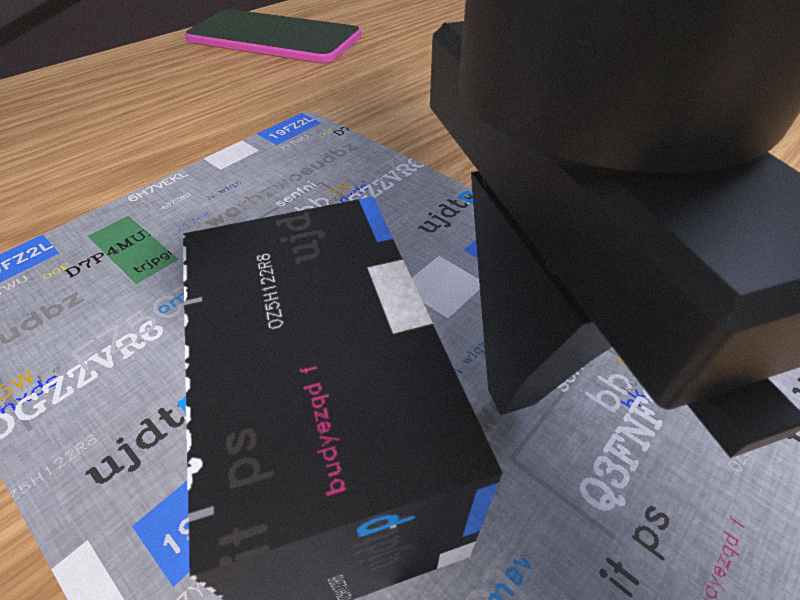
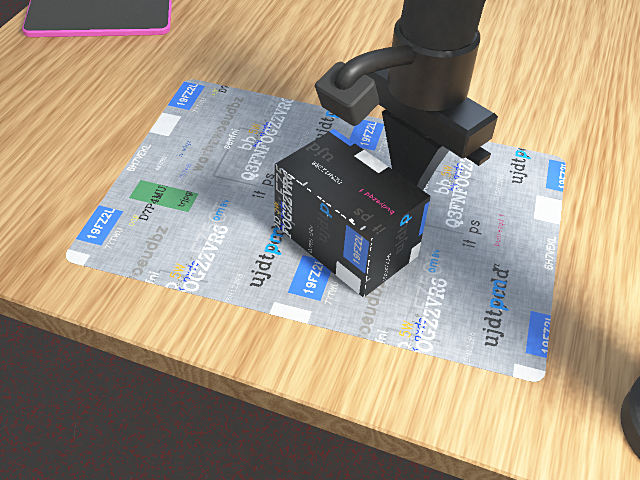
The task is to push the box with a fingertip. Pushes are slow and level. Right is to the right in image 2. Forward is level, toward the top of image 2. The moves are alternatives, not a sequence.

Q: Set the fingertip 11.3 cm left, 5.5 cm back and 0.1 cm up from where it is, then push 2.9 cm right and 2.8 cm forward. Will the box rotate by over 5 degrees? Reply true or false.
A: true

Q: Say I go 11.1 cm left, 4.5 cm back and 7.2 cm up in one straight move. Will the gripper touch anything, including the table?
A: Yes.

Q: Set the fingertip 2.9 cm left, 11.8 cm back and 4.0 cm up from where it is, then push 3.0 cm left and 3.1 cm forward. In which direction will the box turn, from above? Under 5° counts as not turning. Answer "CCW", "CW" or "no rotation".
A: CW

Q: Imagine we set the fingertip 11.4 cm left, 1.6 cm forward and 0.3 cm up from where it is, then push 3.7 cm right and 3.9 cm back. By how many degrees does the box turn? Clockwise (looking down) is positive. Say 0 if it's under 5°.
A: 0

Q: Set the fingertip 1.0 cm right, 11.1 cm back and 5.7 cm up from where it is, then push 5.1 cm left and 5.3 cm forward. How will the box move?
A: It slides along with almost no turn.

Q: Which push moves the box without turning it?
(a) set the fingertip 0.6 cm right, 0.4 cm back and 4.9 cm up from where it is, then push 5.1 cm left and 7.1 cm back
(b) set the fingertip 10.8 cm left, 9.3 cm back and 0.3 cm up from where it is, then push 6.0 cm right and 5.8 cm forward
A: (b)

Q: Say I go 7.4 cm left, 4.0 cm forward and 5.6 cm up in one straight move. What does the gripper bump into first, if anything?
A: Nothing

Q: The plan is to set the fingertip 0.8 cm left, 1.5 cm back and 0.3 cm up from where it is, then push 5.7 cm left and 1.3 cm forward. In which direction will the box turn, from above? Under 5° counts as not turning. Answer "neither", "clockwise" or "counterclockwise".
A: counterclockwise

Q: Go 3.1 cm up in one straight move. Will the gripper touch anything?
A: No.

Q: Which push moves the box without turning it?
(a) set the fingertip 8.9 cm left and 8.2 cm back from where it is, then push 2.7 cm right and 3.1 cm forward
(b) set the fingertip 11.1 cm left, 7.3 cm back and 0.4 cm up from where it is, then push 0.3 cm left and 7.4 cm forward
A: (a)
